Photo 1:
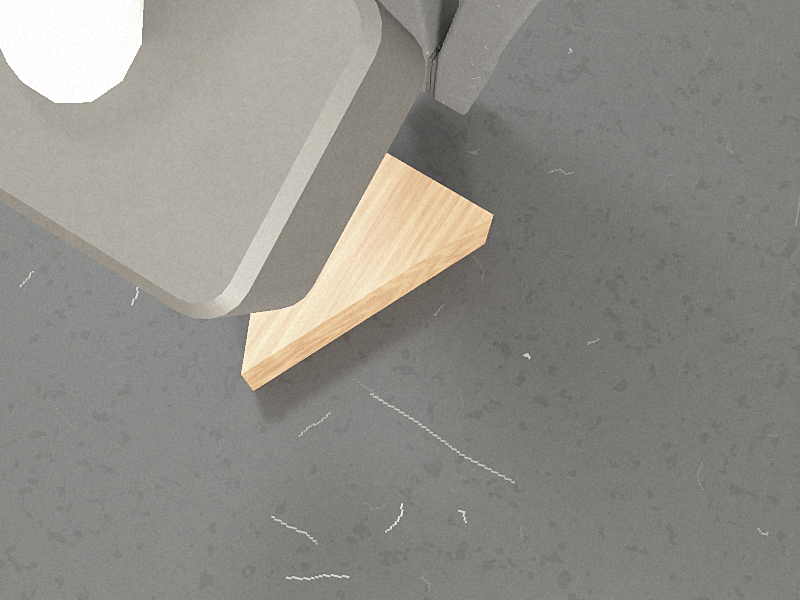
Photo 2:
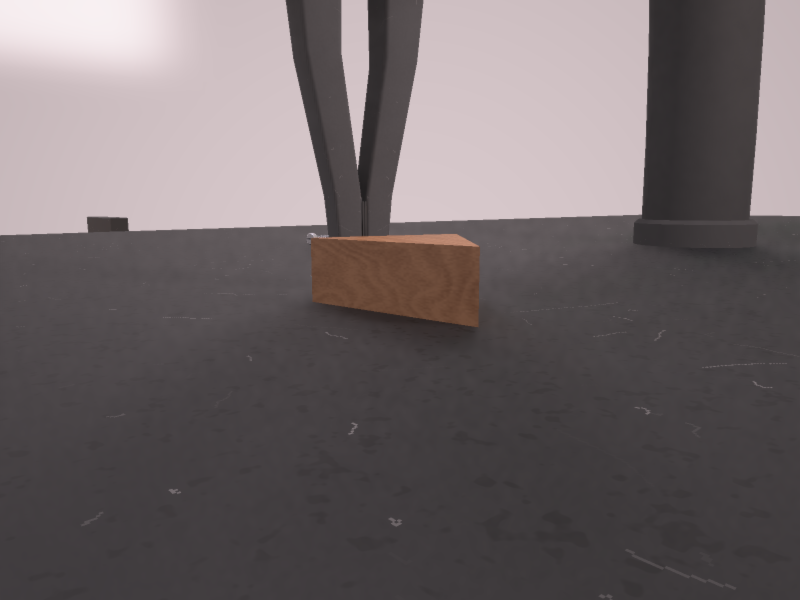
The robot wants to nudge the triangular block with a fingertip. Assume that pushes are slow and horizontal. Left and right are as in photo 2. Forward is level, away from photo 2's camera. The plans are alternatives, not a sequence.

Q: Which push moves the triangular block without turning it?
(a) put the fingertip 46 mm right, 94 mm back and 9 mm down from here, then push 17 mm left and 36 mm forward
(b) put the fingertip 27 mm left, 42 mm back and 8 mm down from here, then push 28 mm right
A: (a)

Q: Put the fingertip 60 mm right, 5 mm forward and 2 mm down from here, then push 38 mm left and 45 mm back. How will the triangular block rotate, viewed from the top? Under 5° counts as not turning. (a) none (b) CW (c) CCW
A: c

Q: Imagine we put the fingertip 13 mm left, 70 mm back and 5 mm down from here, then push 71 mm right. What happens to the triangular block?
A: It slides, and turns counterclockwise by about 35° (seen from above).

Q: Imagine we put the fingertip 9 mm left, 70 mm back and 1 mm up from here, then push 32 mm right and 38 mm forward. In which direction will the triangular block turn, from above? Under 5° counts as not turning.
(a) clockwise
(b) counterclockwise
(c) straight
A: a

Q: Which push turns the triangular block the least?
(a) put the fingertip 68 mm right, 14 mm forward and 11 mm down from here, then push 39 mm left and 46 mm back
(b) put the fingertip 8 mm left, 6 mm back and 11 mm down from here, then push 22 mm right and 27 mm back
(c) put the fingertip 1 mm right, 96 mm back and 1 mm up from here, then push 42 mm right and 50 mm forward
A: (b)

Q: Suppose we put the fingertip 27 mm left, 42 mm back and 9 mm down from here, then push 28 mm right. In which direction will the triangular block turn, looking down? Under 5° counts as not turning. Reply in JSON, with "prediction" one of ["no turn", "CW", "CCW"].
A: {"prediction": "CW"}

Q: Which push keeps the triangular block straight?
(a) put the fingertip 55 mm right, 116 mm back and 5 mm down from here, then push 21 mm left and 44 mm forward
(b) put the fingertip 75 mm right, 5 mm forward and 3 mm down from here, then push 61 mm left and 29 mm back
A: (a)

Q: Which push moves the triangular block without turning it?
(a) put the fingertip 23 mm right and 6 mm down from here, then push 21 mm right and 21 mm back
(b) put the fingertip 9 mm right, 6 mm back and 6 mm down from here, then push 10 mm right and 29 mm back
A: (b)

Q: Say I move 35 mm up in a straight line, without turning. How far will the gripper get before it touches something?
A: All the way
